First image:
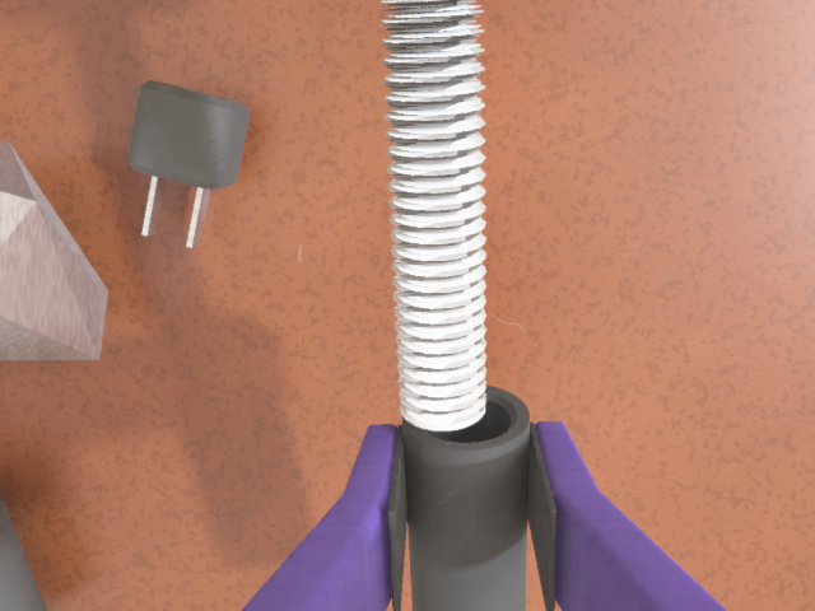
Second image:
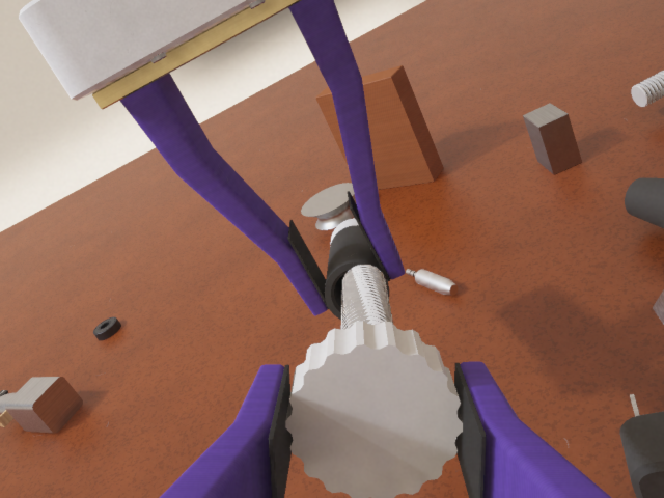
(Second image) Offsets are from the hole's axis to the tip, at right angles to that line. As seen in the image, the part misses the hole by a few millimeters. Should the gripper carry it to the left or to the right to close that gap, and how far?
To the left, 2.7 mm

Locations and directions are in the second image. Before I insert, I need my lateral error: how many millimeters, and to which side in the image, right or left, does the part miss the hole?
2.7 mm, right

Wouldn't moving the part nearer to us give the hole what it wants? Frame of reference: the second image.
No

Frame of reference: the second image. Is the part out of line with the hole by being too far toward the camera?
Yes
